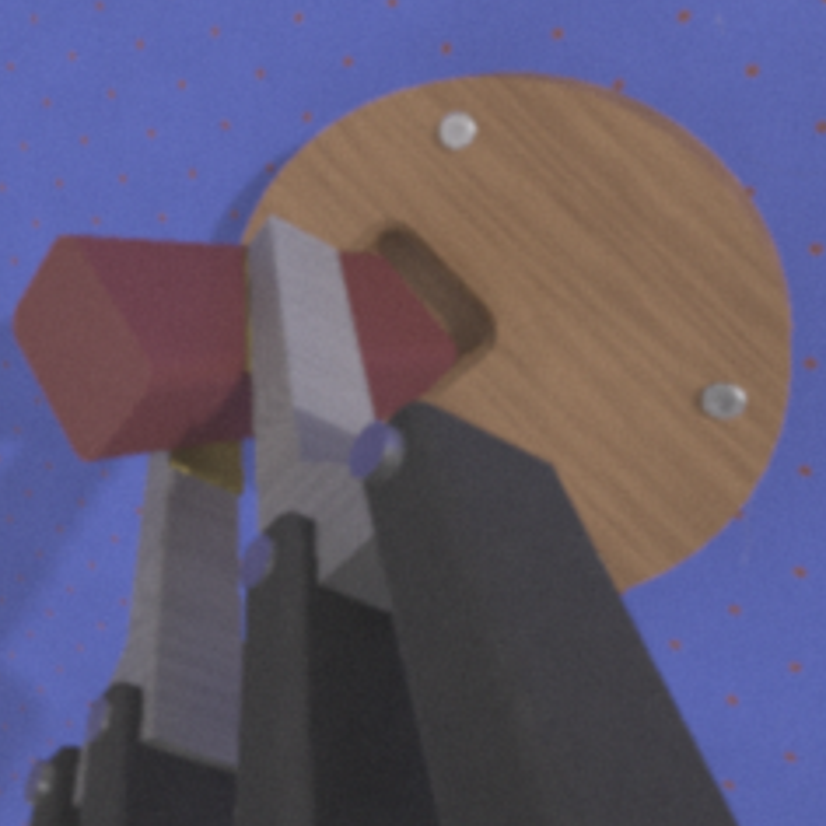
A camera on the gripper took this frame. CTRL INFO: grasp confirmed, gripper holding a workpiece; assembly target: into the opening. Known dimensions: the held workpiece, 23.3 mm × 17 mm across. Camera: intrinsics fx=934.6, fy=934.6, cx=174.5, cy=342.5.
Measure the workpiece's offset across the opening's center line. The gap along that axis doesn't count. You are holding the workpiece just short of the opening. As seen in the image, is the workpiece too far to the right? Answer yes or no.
Yes

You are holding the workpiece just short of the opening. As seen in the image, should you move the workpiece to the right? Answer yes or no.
No

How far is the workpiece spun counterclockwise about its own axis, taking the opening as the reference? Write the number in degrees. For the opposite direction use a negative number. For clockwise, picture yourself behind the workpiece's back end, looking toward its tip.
5

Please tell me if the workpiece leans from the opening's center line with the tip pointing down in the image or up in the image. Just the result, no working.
down

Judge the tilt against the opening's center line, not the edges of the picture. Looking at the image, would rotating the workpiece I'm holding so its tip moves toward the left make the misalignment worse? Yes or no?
No

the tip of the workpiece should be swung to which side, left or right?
left

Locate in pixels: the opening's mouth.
(403, 311)

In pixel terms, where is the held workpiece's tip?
(383, 334)

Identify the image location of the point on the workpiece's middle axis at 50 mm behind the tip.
(144, 344)

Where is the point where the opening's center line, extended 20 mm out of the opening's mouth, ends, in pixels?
(358, 344)

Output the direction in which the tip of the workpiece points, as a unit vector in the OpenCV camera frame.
[0.73, -0.03, 0.68]

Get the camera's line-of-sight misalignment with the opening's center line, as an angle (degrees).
24°

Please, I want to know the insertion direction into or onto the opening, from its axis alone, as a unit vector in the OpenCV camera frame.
[0.53, -0.28, 0.80]

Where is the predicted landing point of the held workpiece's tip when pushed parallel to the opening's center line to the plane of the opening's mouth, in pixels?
(410, 314)

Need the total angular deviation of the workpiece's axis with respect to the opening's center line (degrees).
20°
